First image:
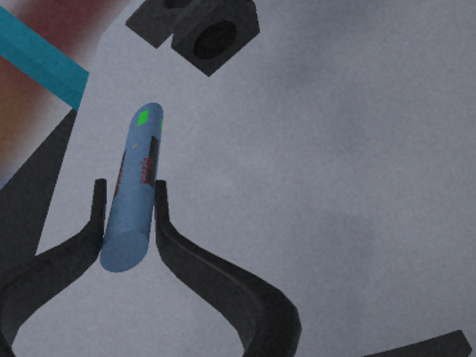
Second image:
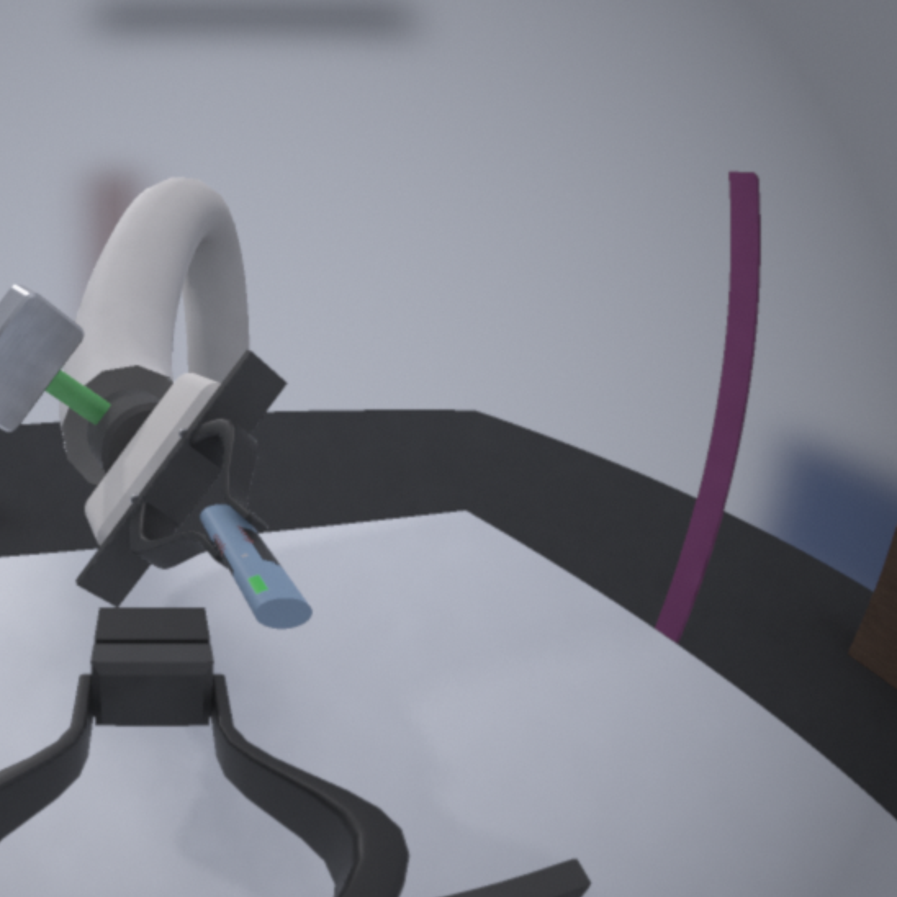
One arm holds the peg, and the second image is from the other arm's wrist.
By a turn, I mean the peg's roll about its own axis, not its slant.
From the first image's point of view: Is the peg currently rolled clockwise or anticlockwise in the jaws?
clockwise

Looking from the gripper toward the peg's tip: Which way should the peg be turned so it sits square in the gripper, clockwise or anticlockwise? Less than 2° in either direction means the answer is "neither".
anticlockwise
